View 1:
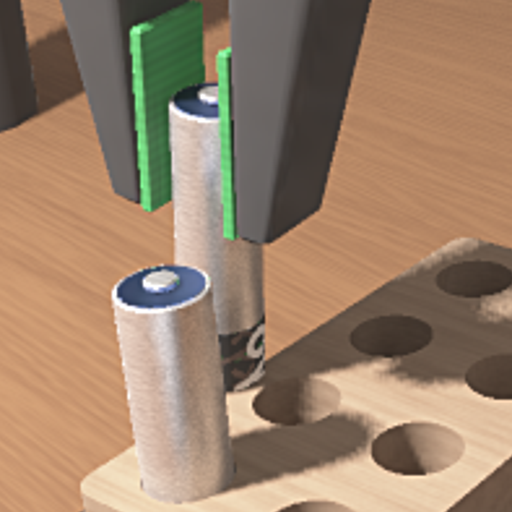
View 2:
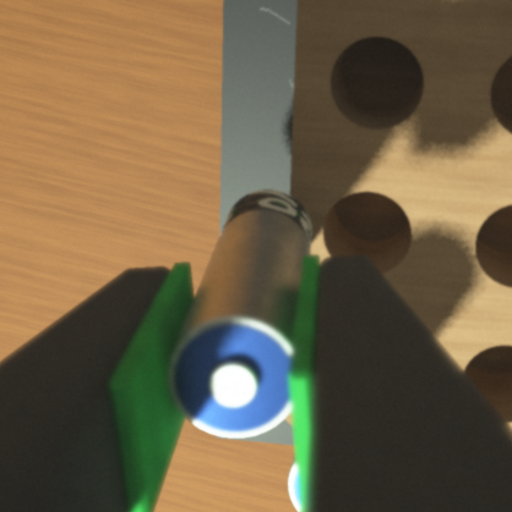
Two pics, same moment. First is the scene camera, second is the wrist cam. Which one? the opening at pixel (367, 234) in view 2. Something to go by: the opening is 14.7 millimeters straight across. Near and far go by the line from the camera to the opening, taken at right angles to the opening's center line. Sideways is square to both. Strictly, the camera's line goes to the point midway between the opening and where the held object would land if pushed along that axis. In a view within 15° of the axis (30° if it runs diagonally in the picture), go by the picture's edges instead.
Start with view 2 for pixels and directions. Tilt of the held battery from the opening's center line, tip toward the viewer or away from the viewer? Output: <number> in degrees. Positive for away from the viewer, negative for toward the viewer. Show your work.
If it were straight, the held battery would be seen about 21° from end-on
It's seen about 19° from end-on
Its tail end leans 21 - 19 = 2° toward the viewer, so its tip points away from the viewer
Answer: 2
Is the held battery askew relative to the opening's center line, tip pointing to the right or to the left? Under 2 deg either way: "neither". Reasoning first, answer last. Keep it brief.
Tip at (268, 230)
50 mm back along its center line: (234, 380)
If it were straight, that would be at (183, 380)
The difference has a component of 47.5 px to the right
At about 9.42 px/mm, that's 47.5 / 9.42 = 5.0 mm
Its tail end leans asin(5.0 / 50) = 6° that way, so its tip points to the left
Answer: left
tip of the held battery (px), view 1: (223, 369)
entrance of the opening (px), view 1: (296, 400)
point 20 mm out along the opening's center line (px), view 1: (285, 292)
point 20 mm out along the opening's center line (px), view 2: (358, 280)
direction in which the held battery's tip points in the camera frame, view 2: [-0.02, -0.25, 0.97]
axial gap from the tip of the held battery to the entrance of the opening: 0.8 mm
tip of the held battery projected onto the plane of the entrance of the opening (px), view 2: (269, 228)
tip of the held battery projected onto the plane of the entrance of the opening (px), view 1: (223, 373)
